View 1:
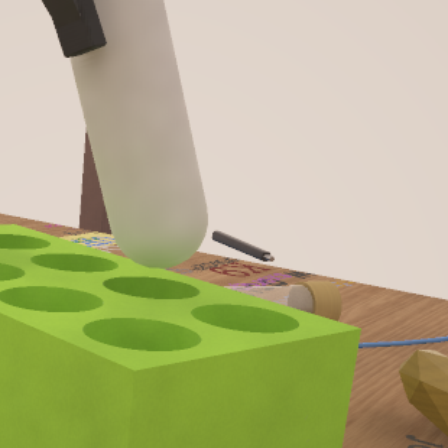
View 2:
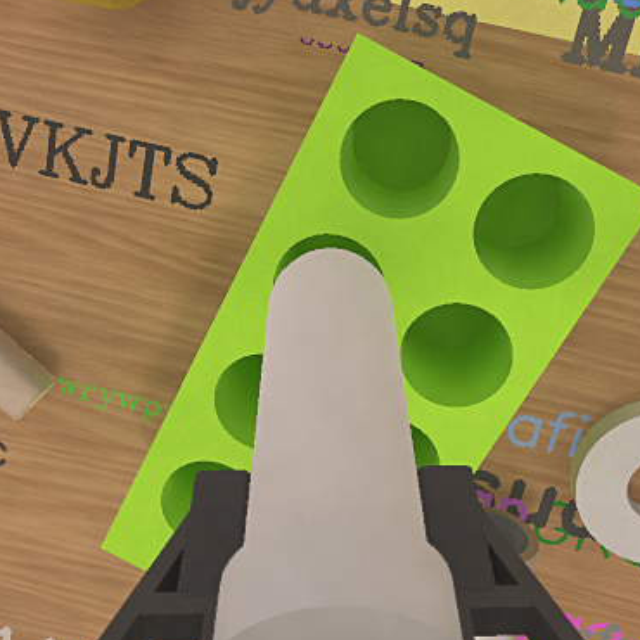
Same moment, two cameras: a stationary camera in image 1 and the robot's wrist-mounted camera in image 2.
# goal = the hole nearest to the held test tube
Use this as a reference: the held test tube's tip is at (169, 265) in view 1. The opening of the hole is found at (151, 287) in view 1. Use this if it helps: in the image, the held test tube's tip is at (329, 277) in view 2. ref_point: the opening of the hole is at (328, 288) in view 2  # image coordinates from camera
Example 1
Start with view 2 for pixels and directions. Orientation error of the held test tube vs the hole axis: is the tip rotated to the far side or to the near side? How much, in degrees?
14° to the near side
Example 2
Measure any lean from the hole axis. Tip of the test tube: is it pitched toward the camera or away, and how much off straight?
Toward, 14°
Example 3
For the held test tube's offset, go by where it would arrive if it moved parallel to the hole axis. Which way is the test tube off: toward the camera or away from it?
Toward the camera, 5 mm.
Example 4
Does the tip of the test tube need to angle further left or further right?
Further right
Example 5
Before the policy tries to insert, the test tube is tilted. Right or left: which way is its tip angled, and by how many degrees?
Left, 12 degrees
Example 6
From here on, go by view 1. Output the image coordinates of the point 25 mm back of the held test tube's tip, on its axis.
(150, 179)
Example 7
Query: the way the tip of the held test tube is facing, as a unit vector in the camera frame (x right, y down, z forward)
[0.23, 0.93, 0.27]
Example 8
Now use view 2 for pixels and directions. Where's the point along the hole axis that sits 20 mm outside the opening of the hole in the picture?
(319, 314)
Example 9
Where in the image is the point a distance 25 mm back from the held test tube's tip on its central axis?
(331, 341)
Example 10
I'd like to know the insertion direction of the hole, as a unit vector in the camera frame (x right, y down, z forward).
[0.11, -0.27, 0.96]
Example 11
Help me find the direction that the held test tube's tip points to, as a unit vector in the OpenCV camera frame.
[-0.01, -0.54, 0.84]
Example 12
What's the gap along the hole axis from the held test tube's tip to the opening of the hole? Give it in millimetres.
7 mm
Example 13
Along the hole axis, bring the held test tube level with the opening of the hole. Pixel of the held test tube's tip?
(332, 269)
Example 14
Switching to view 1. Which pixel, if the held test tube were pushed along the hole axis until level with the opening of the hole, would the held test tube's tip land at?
(166, 290)
